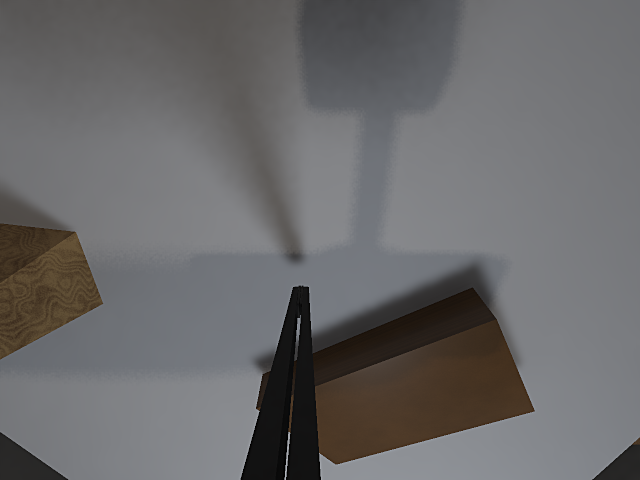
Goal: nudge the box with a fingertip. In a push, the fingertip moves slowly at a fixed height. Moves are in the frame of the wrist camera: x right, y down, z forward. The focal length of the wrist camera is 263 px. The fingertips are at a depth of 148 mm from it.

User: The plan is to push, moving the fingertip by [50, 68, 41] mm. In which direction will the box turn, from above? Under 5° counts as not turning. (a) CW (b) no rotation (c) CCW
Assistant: b

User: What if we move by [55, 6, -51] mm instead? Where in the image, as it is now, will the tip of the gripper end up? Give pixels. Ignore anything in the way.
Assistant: [439, 335]

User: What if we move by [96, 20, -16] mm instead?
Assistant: [490, 338]
